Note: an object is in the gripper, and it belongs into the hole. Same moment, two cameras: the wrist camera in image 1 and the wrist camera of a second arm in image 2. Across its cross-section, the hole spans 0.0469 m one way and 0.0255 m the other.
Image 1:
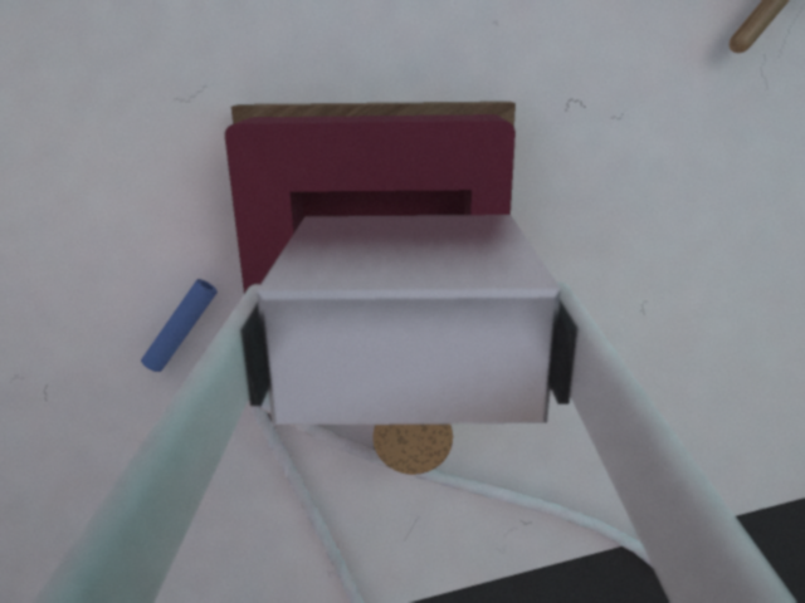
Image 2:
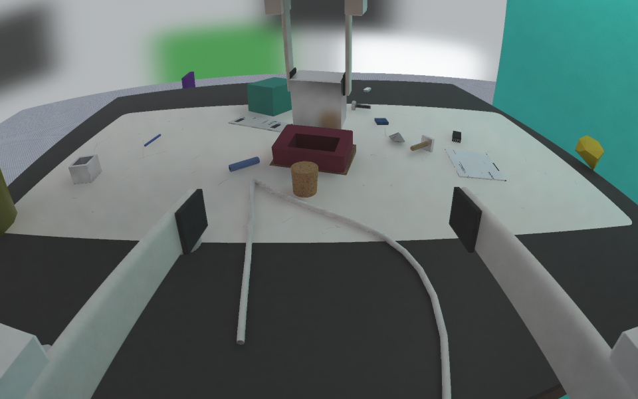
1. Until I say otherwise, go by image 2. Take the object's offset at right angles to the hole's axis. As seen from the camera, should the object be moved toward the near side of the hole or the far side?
far
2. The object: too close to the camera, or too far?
Too close
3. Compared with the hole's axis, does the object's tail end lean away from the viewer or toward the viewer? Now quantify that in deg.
0°
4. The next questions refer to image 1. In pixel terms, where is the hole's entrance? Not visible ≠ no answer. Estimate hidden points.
(381, 238)
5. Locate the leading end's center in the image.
(408, 265)
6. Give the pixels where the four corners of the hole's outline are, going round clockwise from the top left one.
(289, 191), (471, 189), (468, 282), (297, 284)
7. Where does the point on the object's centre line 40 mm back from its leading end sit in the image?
(408, 344)
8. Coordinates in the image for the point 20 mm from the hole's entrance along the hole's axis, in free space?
(378, 262)
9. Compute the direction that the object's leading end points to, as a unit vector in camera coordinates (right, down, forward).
[0.01, -0.38, 0.92]
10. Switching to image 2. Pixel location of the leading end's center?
(320, 121)
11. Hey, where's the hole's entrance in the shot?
(314, 142)
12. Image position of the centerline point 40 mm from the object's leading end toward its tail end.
(318, 82)
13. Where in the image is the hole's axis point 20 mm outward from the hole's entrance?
(313, 124)
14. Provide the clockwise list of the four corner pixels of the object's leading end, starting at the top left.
(301, 114), (345, 118), (340, 129), (294, 125)
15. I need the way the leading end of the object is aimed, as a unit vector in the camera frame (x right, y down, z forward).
[0.03, 0.74, 0.67]
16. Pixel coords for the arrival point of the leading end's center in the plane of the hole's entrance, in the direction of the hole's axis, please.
(321, 142)
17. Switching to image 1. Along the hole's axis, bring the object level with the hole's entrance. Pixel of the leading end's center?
(407, 236)
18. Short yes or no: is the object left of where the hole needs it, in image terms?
No
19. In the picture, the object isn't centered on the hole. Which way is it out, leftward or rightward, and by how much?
Rightward, 7 mm
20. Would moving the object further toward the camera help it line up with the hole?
No
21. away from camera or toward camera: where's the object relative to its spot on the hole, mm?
toward camera, 1 mm
